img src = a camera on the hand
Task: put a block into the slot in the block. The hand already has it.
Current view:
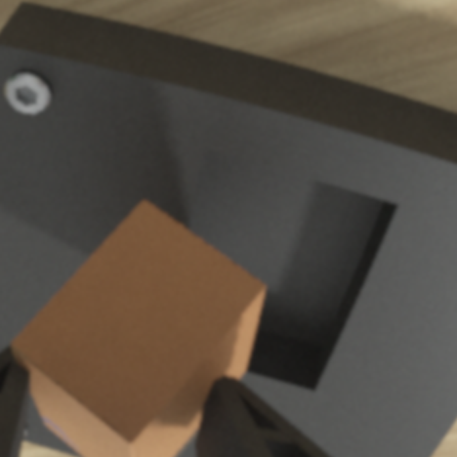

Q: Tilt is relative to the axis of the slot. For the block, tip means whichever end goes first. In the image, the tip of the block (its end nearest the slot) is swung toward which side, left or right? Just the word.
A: right

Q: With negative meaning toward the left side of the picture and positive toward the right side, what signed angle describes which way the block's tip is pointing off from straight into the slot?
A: +25°

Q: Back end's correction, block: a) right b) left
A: a

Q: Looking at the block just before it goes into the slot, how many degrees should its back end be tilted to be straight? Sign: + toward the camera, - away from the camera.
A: +21°

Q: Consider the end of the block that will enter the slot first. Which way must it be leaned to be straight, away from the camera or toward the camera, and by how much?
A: Away from the camera, 21°

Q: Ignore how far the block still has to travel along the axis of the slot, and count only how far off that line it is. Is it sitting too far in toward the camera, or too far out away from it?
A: Too far in toward the camera

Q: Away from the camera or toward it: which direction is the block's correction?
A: Away from the camera.

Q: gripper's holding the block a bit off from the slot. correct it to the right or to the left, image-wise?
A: to the right

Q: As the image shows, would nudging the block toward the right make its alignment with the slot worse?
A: No
